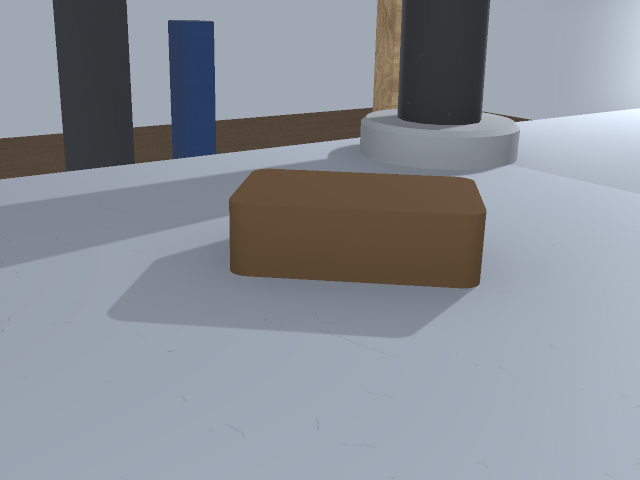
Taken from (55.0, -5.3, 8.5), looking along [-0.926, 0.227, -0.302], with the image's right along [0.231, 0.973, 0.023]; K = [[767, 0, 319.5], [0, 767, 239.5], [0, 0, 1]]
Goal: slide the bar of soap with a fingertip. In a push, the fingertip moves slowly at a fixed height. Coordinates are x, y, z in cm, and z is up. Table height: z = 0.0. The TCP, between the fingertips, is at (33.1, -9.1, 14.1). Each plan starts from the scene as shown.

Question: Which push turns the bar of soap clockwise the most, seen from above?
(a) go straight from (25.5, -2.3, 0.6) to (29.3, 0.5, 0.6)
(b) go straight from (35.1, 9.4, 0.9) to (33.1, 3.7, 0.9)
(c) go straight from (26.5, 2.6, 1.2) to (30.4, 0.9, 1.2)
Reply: (b)

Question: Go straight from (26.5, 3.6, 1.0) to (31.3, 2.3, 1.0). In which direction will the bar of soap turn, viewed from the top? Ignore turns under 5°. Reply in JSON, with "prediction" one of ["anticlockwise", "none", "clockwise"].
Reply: {"prediction": "clockwise"}

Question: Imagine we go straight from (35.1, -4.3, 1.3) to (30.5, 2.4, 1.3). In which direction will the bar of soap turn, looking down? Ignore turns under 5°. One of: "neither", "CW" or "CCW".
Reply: CW

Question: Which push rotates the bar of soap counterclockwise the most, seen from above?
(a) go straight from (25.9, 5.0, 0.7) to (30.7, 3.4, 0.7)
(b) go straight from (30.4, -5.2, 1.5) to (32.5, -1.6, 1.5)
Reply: (b)

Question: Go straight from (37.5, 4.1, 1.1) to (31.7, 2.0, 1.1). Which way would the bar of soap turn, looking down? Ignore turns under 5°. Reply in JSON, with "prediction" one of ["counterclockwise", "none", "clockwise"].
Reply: {"prediction": "counterclockwise"}

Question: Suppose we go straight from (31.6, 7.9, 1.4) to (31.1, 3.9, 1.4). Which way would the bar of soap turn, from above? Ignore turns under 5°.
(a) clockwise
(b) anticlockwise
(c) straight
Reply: c

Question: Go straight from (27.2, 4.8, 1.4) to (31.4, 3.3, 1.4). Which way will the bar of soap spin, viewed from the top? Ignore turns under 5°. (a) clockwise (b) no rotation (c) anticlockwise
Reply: a
